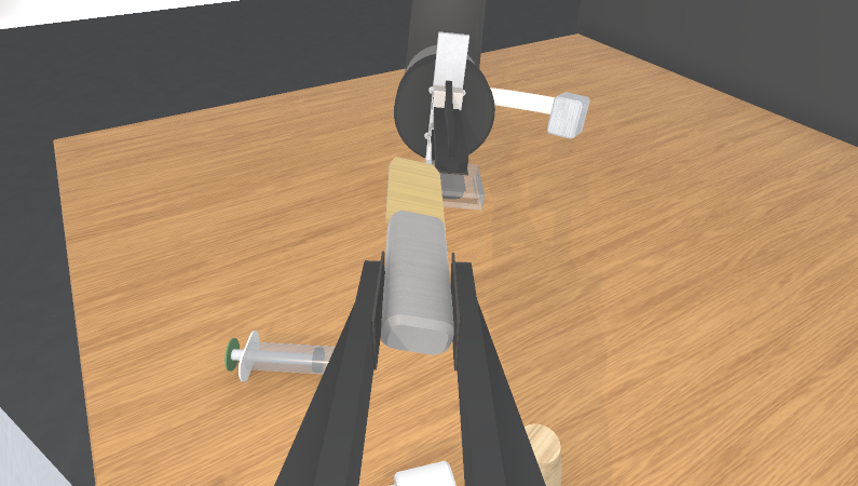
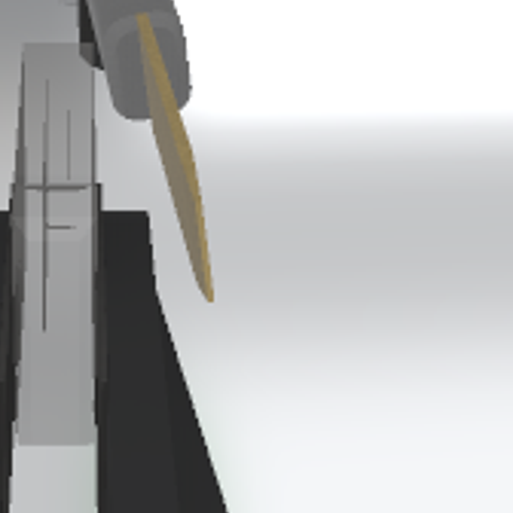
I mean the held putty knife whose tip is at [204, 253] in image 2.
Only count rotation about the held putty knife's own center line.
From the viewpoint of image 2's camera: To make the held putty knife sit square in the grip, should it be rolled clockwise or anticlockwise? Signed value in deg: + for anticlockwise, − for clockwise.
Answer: -14
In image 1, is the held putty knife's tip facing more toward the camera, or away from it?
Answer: Away
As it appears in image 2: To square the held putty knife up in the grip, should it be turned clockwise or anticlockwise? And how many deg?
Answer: Clockwise, 14°
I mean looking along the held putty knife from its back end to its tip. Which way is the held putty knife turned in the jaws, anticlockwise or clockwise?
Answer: Clockwise
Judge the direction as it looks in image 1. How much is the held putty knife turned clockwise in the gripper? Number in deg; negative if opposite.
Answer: 14
